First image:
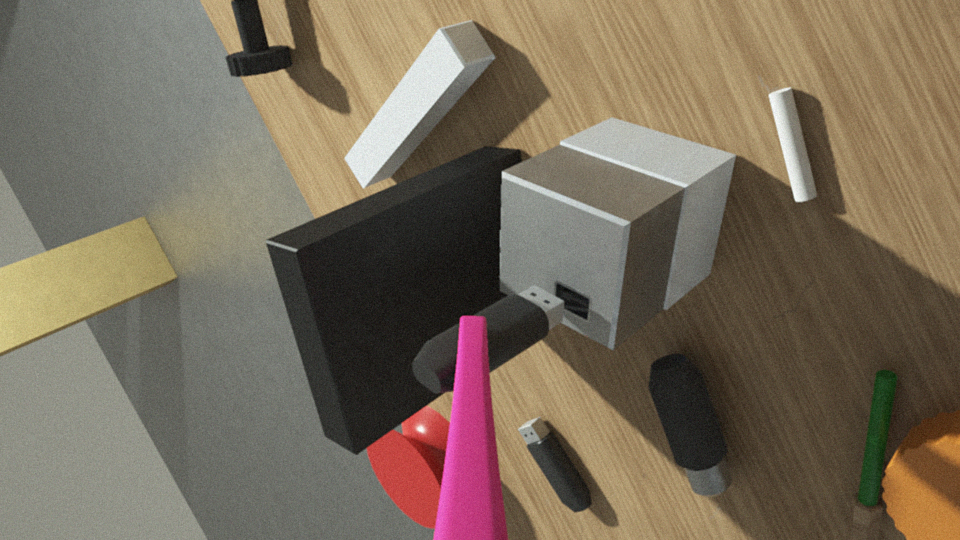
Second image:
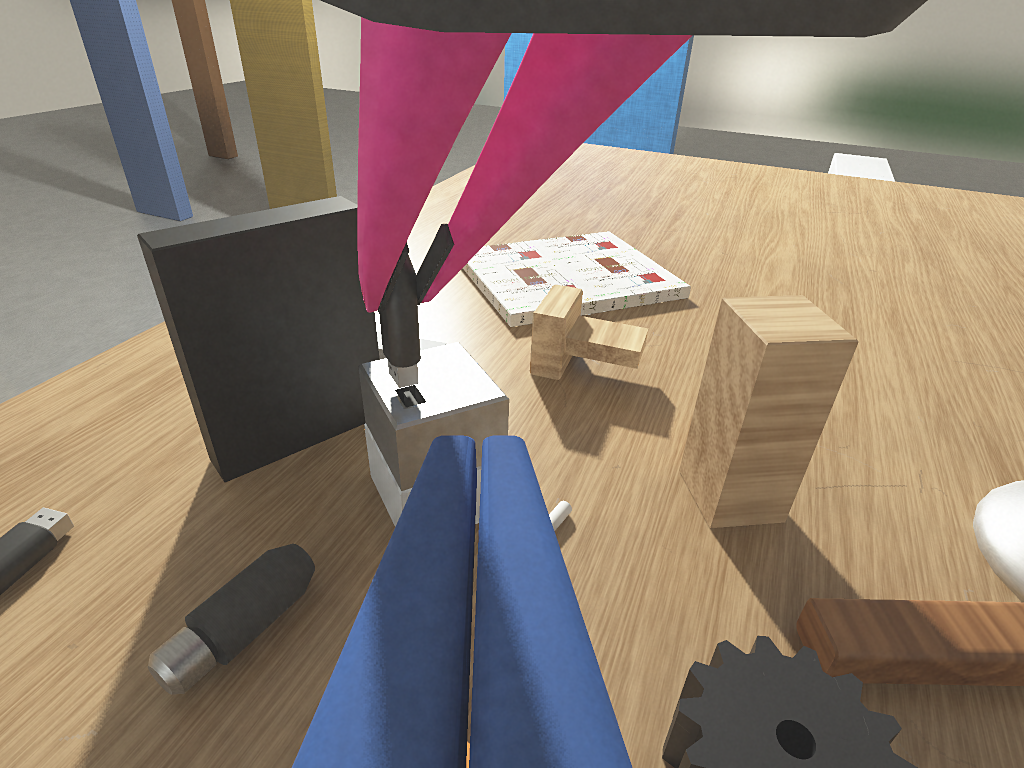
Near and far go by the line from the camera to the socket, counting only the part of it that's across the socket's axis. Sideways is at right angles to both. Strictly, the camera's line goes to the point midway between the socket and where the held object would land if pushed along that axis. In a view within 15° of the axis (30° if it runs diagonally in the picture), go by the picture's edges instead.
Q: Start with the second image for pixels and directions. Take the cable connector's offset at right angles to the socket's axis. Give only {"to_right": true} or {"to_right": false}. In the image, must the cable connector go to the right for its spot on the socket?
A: {"to_right": true}

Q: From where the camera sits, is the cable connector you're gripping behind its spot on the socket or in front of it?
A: Behind

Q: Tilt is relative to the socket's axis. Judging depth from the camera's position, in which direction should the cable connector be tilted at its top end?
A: Toward the camera's position

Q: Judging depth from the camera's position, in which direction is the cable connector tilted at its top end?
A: Away from the camera's position

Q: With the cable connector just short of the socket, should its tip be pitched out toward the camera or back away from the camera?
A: Back away from the camera
